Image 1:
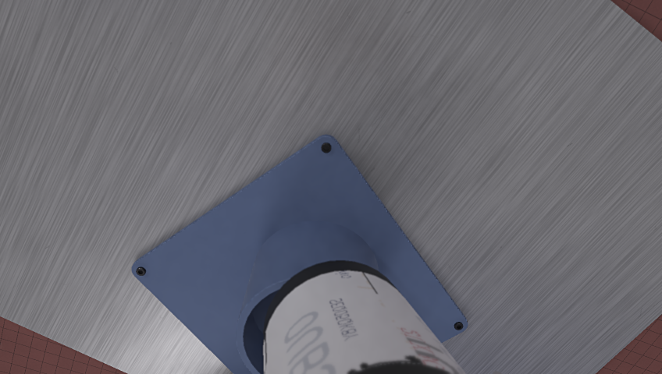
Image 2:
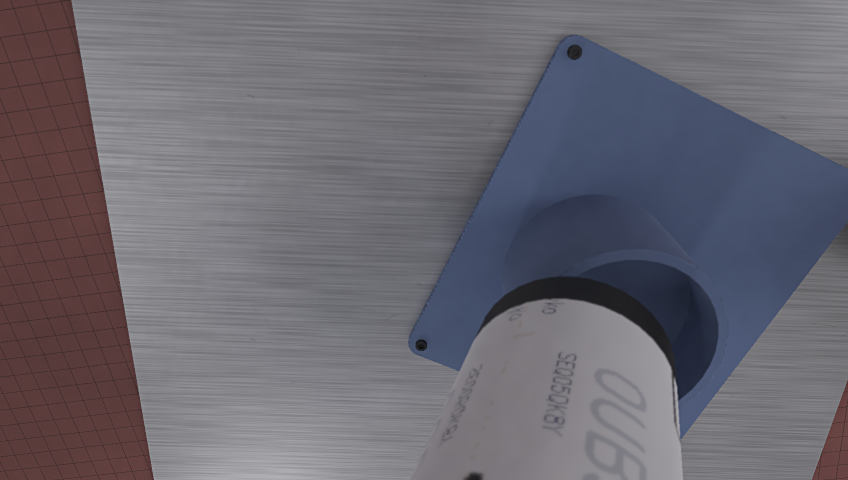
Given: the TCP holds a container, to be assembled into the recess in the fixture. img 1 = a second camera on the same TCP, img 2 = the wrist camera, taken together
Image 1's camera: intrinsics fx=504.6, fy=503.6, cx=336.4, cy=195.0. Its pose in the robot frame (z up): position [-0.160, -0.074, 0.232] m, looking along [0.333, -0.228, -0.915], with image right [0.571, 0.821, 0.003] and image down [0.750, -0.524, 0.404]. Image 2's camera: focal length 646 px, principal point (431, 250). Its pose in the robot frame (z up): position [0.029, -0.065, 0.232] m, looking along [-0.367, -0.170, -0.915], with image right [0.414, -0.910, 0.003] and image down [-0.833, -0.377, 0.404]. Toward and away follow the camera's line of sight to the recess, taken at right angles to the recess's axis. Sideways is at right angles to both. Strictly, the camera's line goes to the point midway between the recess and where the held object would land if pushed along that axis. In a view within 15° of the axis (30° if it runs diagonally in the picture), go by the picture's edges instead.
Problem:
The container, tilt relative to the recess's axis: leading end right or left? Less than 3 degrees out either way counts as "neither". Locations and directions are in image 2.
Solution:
right
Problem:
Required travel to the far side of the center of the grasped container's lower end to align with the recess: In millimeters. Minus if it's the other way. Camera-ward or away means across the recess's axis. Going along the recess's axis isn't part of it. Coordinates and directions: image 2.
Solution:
9.1
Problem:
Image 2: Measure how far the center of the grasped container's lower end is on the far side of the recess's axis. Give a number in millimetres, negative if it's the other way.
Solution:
-9.1
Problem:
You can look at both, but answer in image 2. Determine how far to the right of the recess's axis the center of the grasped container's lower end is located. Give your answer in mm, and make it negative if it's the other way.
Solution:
-16.2
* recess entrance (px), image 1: (311, 341)
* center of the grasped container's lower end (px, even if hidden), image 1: (336, 328)
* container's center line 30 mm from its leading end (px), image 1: (349, 364)
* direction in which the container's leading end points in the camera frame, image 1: [-0.15, -0.15, 0.98]
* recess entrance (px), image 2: (622, 345)
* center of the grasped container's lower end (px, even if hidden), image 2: (571, 361)
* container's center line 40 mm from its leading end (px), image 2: (554, 448)
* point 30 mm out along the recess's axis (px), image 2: (652, 404)
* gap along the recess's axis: 10.7 mm
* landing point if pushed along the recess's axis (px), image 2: (564, 342)
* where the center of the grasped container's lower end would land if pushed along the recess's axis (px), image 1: (336, 312)
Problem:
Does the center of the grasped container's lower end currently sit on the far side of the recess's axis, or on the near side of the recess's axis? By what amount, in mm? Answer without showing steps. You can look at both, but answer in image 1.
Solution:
near side, 15.6 mm
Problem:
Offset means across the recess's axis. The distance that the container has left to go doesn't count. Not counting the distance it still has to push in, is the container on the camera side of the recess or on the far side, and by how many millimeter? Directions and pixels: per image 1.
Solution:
On the camera side, 15.6 mm.
